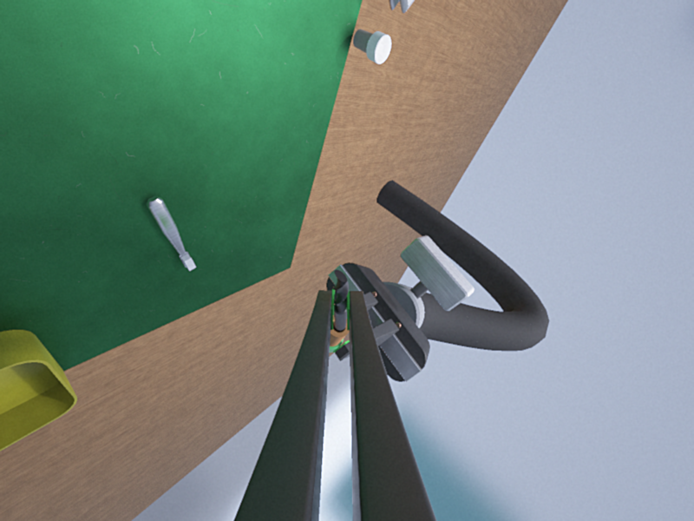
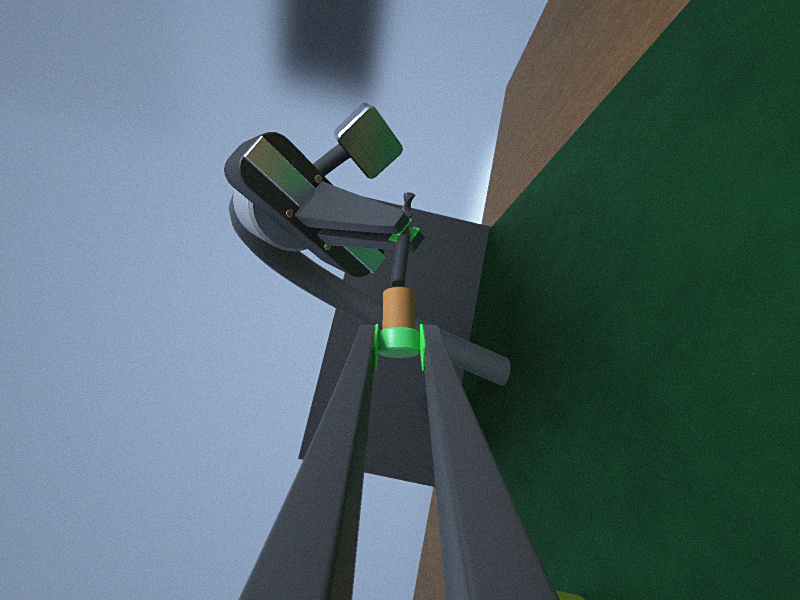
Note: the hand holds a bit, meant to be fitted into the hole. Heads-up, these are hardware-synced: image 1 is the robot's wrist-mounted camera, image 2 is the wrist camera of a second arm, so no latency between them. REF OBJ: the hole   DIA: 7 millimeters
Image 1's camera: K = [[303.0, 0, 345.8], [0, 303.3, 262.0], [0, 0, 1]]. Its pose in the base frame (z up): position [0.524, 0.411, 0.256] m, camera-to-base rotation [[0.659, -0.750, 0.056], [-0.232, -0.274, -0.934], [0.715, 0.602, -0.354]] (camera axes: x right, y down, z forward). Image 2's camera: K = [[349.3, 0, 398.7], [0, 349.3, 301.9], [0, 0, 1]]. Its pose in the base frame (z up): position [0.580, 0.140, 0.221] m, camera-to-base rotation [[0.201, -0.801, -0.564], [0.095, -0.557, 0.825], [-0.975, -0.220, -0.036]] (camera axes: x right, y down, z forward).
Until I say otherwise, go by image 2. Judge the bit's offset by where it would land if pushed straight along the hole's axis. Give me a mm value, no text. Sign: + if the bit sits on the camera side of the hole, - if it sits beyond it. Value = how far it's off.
-1.1

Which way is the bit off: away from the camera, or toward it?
away

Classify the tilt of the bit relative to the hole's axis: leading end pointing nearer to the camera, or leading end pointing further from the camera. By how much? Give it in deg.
17° nearer

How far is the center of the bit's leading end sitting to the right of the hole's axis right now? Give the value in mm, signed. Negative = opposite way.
-0.6

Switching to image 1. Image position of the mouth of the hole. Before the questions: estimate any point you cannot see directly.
[338, 325]

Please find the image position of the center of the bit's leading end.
[340, 324]

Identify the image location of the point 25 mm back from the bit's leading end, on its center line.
[340, 309]

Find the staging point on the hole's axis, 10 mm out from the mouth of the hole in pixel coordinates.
[344, 318]

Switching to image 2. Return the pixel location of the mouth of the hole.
[399, 293]

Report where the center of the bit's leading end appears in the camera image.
[397, 284]

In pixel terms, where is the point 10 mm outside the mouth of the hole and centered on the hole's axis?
[399, 270]

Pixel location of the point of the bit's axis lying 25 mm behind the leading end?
[403, 241]

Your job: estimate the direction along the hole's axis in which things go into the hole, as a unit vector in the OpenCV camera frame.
[0.00, 0.93, -0.36]

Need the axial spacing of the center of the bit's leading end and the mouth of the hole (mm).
4.4

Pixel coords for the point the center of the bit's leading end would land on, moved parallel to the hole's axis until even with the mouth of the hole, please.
[397, 294]

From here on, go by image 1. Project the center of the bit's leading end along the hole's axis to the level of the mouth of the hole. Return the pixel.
[337, 327]
